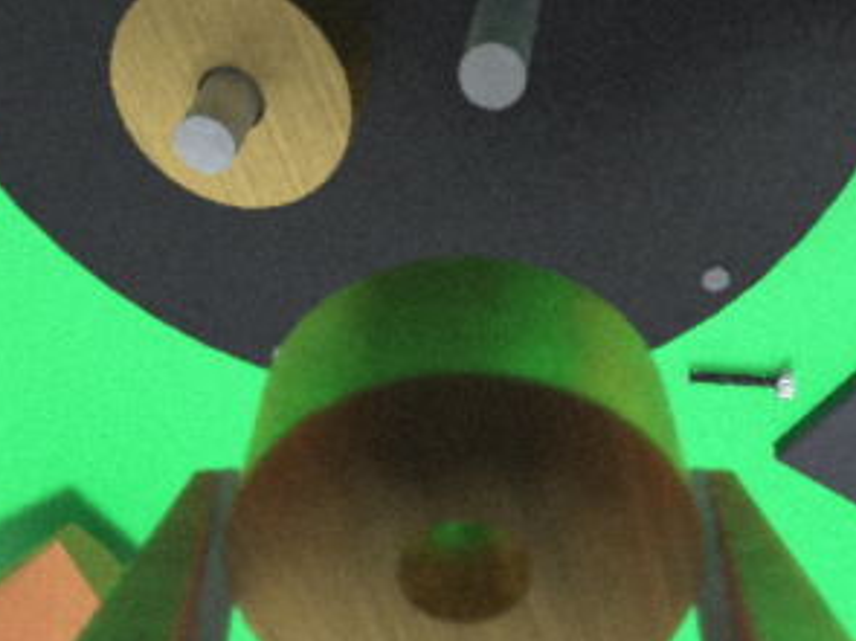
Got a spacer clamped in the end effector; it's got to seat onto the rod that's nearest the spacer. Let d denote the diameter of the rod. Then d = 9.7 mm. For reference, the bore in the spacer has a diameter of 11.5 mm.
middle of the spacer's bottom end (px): [464, 443]
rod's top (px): [492, 76]
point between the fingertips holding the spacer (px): [464, 485]
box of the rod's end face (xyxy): [459, 43, 525, 108]
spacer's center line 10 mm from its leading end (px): [464, 507]
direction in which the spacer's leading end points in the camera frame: [0.00, -0.62, 0.78]
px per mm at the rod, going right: 6.9
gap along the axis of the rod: 76 mm
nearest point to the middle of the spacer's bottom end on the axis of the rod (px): [413, 425]
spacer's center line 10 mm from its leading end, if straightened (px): [451, 516]
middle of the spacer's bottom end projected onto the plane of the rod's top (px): [526, 91]
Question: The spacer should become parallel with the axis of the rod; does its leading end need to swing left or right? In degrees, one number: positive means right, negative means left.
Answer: +5
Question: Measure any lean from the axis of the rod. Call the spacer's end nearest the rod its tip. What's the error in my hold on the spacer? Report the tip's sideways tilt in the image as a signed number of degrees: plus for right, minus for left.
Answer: -5°
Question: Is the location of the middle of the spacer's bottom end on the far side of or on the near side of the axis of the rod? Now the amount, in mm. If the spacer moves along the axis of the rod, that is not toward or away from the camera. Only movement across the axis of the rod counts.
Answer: 1 mm to the far side
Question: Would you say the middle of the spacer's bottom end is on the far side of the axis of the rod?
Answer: yes
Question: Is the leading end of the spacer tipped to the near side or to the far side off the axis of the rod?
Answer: far side
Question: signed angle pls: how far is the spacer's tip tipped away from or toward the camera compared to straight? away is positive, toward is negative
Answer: +8°
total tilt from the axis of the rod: 10 deg
